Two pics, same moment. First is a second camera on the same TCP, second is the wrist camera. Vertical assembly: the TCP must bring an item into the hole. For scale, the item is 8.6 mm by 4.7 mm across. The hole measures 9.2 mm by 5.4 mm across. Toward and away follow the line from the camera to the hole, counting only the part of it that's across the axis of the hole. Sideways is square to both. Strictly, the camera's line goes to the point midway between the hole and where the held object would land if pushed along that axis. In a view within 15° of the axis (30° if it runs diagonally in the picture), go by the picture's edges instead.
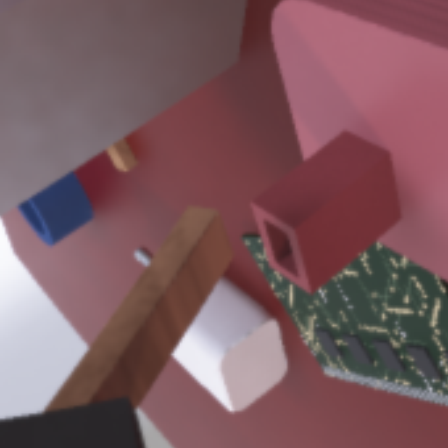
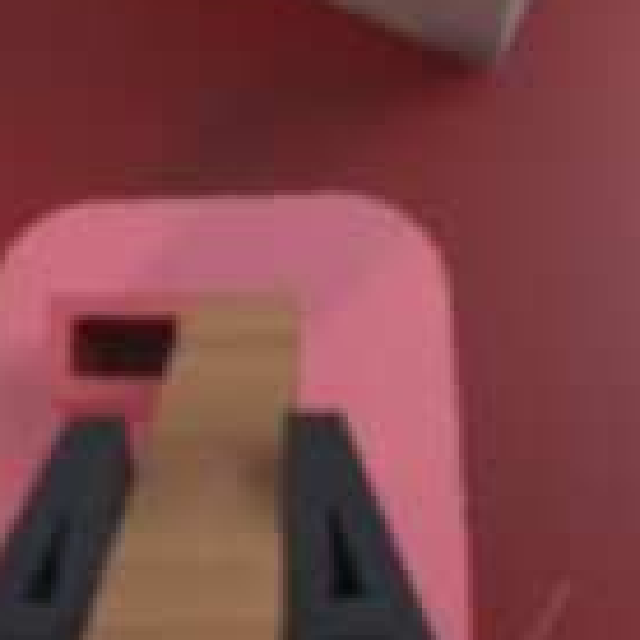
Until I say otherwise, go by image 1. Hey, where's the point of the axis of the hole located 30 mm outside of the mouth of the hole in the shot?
(106, 377)
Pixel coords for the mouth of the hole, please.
(281, 248)
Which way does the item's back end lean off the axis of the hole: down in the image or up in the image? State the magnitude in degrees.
18° down
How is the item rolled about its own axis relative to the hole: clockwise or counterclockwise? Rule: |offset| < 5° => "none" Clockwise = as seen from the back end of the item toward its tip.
none
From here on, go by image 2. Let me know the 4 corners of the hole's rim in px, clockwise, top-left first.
(69, 316), (179, 314), (180, 376), (69, 378)
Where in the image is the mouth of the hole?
(124, 346)
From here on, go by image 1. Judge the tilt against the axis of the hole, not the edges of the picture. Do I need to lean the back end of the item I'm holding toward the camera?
No.
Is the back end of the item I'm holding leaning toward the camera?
Yes.
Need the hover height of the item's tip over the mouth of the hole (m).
0.0091
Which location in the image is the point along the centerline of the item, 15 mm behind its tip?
(155, 317)
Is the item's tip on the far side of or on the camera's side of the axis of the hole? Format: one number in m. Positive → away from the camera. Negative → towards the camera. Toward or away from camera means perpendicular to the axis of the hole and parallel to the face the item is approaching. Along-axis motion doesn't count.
-0.0074
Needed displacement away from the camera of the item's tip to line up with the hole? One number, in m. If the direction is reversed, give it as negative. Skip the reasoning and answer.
0.0074
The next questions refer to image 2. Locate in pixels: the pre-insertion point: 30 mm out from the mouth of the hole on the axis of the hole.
(64, 280)
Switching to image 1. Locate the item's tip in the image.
(211, 231)
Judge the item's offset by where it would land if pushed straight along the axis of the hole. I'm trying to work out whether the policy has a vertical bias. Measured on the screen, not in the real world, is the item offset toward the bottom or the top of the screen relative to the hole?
Top
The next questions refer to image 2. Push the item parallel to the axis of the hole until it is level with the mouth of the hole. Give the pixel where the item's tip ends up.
(252, 340)
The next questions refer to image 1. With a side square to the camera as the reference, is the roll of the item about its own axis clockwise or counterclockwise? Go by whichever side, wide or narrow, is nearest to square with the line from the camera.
counterclockwise
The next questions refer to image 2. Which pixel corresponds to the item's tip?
(244, 323)
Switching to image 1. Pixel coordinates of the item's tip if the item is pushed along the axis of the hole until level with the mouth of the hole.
(264, 192)
